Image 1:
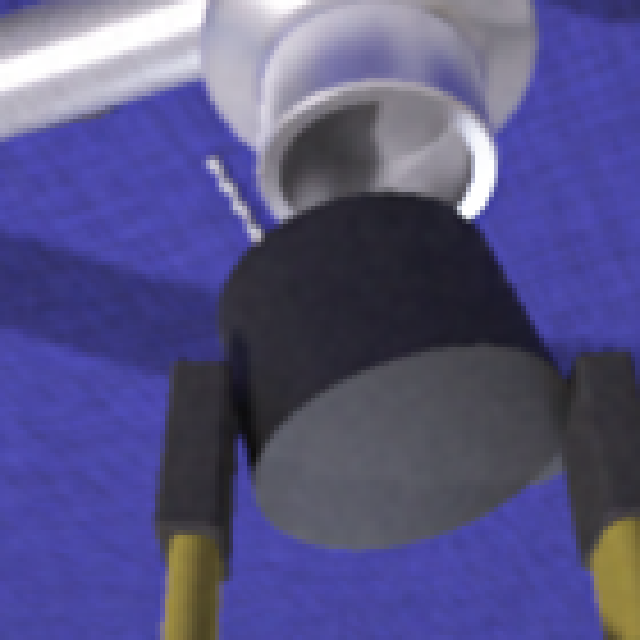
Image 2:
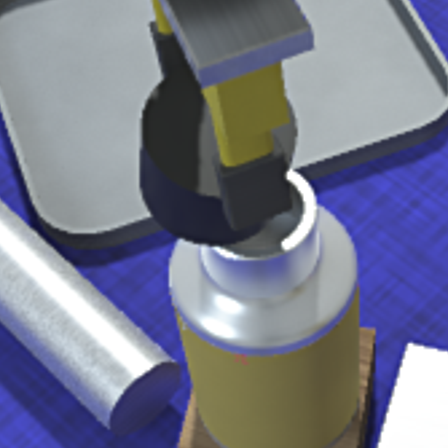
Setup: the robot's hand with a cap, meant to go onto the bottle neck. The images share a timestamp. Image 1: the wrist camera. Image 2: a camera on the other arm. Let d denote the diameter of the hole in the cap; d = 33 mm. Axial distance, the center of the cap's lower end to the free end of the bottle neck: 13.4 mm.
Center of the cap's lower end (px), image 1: (357, 300)
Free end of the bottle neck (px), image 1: (377, 177)
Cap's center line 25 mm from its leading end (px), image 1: (413, 445)
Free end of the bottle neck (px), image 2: (255, 208)
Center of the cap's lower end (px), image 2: (212, 181)
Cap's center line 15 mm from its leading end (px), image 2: (216, 152)
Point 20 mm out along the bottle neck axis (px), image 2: (249, 160)
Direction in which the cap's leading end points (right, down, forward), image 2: [-0.13, 0.41, 0.90]
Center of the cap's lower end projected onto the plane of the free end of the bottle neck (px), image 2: (217, 212)
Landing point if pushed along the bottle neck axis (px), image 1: (354, 227)
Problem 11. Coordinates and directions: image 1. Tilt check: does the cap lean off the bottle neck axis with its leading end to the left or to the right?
Left
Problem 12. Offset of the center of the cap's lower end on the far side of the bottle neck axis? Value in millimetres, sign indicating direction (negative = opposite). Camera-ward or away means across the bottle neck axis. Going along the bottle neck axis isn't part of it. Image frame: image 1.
+9.4
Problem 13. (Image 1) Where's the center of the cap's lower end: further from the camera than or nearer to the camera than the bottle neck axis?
Further
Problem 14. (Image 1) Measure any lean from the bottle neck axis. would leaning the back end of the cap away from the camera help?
yes
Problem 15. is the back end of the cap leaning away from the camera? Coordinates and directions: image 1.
no
